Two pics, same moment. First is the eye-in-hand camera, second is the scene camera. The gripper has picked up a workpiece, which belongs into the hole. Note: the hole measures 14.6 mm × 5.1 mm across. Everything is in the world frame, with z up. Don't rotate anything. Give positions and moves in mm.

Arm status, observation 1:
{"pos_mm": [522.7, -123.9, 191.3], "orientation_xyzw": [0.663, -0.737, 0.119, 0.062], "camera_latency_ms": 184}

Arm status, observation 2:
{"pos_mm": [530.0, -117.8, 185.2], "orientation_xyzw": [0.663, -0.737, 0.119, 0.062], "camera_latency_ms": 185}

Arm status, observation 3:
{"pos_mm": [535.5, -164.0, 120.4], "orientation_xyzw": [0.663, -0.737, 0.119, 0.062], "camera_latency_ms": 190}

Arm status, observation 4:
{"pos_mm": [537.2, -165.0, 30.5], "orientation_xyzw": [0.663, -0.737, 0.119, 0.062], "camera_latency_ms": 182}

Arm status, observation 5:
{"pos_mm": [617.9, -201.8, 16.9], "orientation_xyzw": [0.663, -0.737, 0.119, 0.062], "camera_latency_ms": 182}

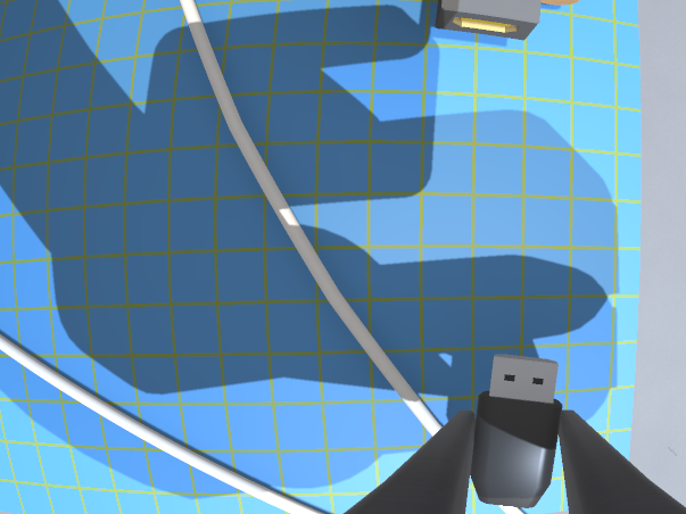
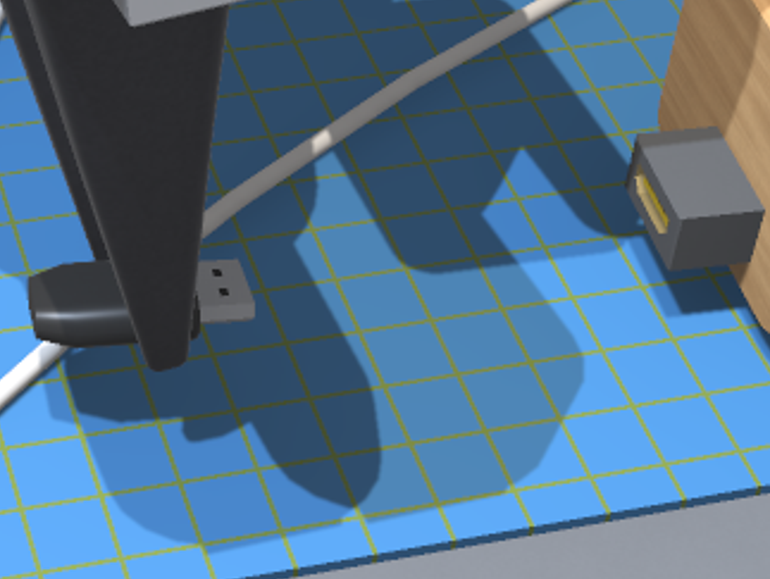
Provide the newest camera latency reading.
182 ms
